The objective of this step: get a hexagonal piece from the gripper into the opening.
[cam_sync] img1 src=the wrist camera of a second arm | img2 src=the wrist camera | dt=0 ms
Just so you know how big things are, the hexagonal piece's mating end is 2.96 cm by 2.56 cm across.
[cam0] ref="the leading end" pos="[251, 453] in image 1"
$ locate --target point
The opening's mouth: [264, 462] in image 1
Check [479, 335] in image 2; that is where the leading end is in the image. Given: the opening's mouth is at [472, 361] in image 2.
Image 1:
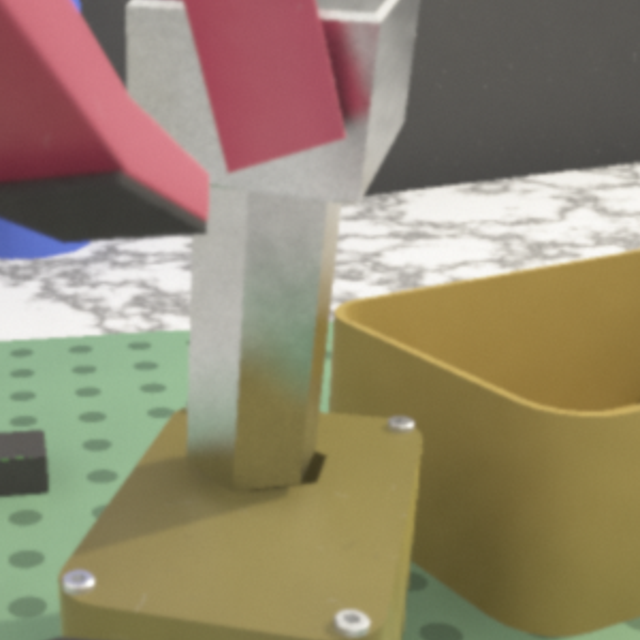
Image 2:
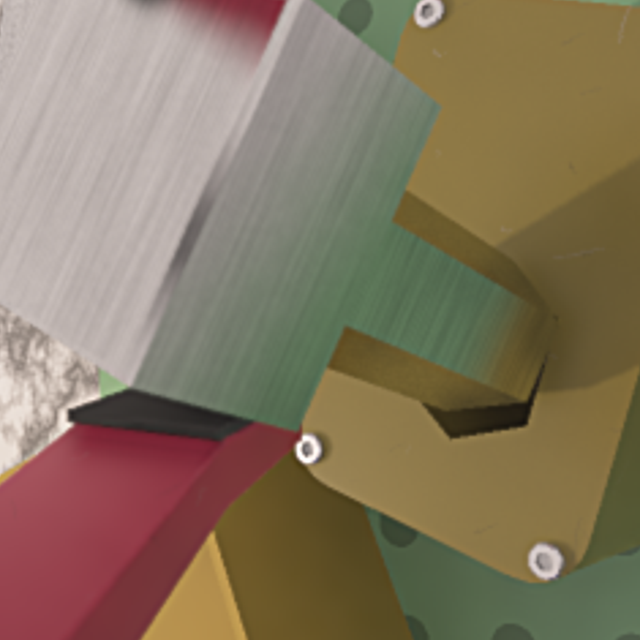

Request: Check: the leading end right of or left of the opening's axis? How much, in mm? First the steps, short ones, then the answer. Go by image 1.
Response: Leading end at [251, 453], opening at [264, 462]
Gap along the axis ≈ 4.5 mm
Pushed straight in, it lands at [251, 472]
Its miss has a component of 13.5 px left
Scale that way ≈ 4.44 px/mm
Offset = 13.5 / 4.44 = 3.0 mm
Final answer: 3.0 mm left
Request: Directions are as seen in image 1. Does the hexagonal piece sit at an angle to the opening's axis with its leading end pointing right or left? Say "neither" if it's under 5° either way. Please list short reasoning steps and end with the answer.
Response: Leading end at [251, 453]
50 mm back along its center line: [265, 247]
If it were straight, that would be at [256, 232]
The difference has a component of 8.6 px right
At about 5.03 px/mm, that's 8.6 / 5.03 = 1.7 mm
Its back end leans asin(1.7 / 50) = 2° that way, so its leading end points left
Final answer: neither
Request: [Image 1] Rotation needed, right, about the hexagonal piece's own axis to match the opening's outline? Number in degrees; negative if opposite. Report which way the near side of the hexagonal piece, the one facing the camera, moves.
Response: 4
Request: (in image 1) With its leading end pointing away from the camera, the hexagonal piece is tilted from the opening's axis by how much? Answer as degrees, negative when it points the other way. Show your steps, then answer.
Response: If it were straight, the hexagonal piece would be seen about 65° from end-on
It's seen about 55° from end-on
Its back end leans 65 - 55 = 10° towards the camera, so its leading end points away from the camera
Final answer: 10
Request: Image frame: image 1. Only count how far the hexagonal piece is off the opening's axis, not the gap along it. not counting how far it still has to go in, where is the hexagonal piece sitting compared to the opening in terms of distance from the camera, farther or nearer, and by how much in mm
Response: nearer, 5.1 mm
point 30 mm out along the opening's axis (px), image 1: [268, 338]
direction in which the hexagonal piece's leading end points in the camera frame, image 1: [0.04, 0.81, 0.59]
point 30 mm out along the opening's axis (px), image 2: [392, 359]
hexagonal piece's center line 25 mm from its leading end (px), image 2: [412, 301]
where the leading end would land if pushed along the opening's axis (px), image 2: [490, 335]
